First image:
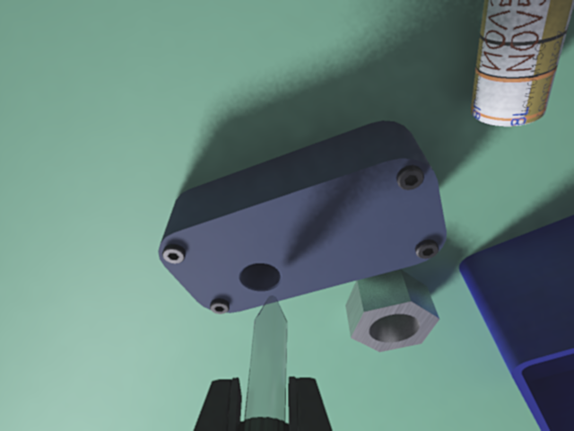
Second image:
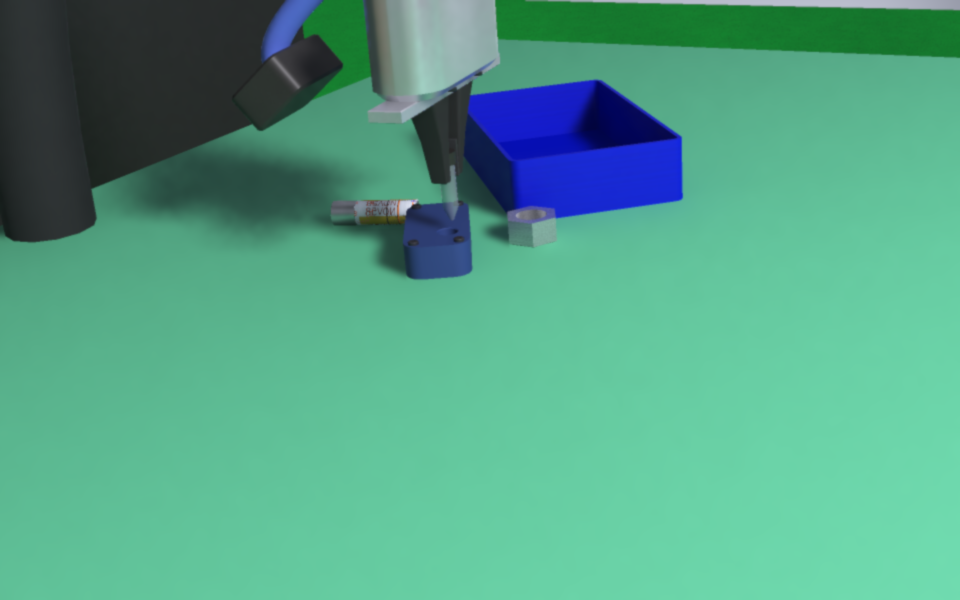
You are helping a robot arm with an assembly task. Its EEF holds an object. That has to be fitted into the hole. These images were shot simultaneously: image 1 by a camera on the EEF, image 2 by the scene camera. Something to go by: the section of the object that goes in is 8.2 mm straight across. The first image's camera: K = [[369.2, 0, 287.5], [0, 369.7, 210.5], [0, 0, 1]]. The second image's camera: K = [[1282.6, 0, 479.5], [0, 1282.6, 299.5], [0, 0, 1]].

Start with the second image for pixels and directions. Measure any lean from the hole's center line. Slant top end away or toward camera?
away

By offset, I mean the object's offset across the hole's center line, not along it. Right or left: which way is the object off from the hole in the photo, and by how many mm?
Right, 3 mm

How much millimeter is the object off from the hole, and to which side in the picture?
3 mm to the right

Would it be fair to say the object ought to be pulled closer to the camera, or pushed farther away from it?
pulled

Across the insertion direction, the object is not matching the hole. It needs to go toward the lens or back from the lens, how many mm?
Toward the lens, 2 mm.

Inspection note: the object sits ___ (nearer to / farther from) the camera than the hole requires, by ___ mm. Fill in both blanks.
Farther from, 2 mm
